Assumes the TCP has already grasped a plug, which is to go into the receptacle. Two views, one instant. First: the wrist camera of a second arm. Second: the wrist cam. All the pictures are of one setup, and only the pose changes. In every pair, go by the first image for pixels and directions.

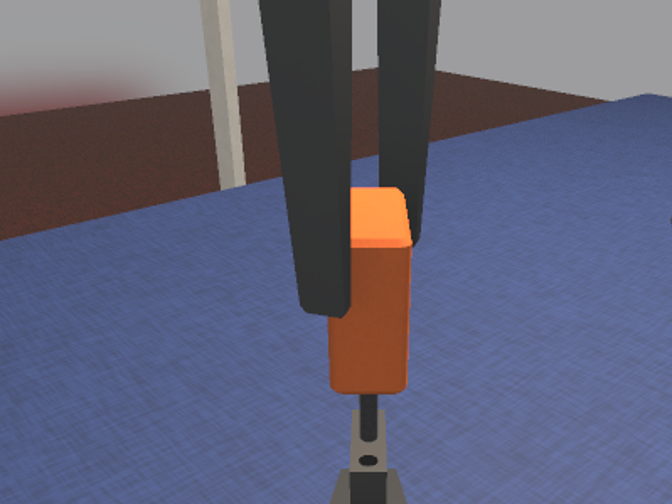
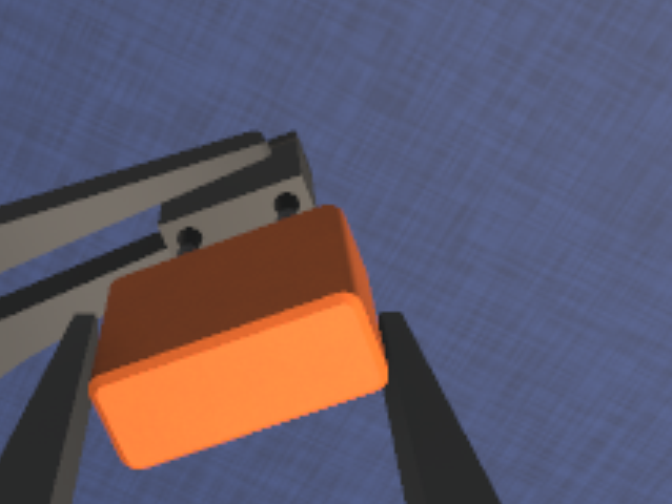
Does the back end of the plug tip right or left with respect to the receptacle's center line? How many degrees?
0°

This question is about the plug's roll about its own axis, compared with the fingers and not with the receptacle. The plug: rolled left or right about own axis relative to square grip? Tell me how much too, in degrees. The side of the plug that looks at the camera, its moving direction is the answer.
21° right

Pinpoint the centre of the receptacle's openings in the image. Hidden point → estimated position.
[368, 438]

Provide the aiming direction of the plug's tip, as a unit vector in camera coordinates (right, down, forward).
[0.00, 0.85, 0.52]

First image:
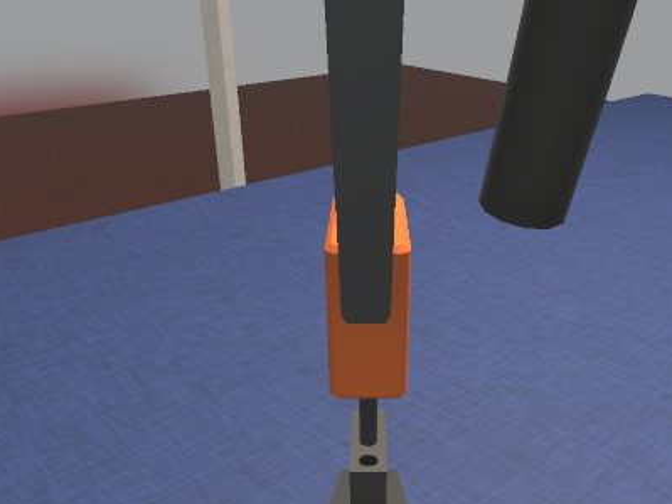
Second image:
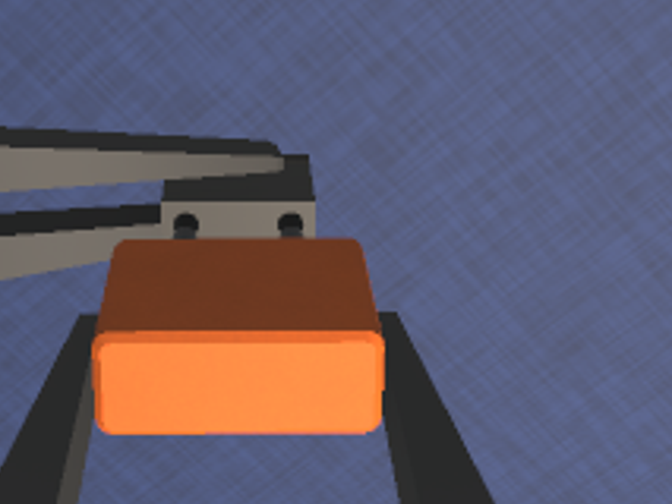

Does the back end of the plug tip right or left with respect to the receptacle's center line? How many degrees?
0°

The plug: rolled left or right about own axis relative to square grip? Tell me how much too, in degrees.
0°

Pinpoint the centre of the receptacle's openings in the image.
[368, 438]

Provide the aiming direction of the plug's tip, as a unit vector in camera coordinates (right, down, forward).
[0.00, 0.85, 0.52]

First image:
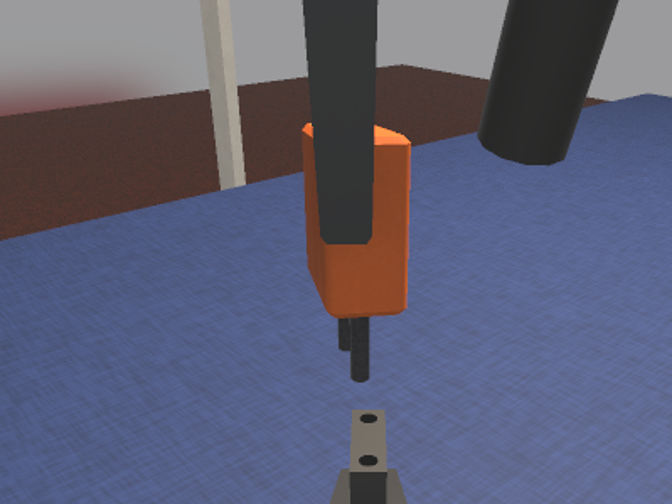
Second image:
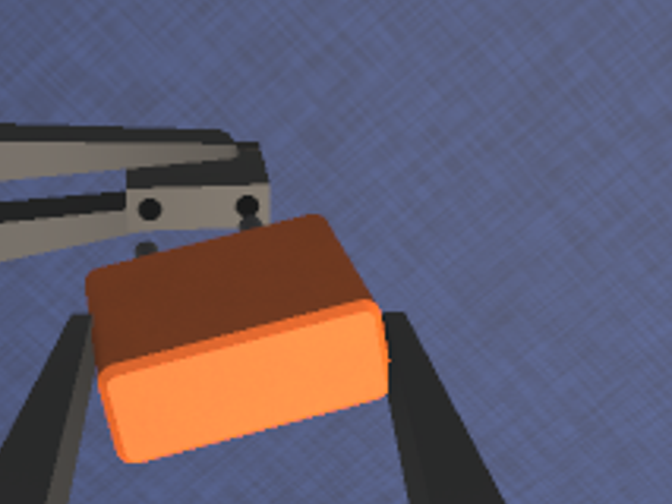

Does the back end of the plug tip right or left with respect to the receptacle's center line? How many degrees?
0°

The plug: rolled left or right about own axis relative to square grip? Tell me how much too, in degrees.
11° right

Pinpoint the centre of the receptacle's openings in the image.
[368, 438]

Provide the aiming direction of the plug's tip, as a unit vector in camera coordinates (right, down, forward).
[0.00, 0.90, 0.44]

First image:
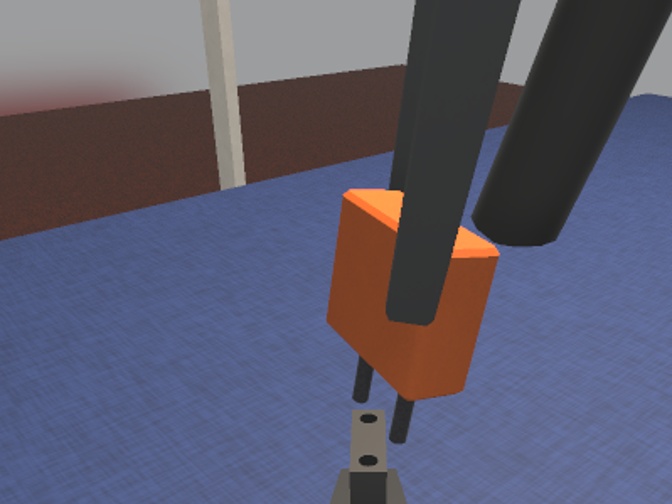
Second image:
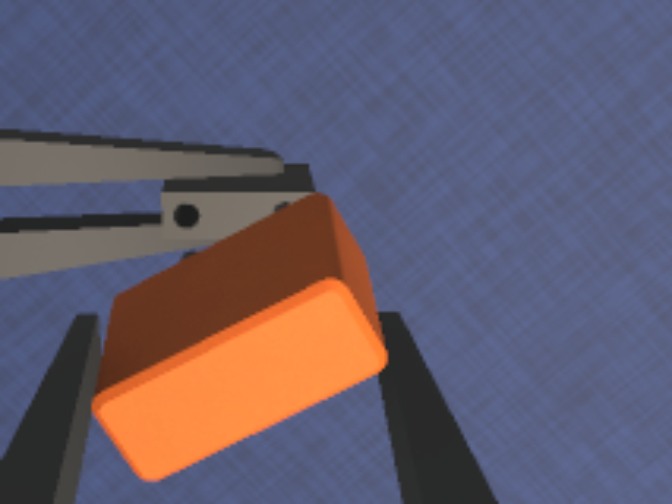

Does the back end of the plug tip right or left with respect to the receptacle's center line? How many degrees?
9° right

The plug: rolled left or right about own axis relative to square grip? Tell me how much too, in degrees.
29° right

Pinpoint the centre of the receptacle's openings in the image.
[368, 438]

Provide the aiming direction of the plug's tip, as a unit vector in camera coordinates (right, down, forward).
[-0.16, 0.84, 0.52]
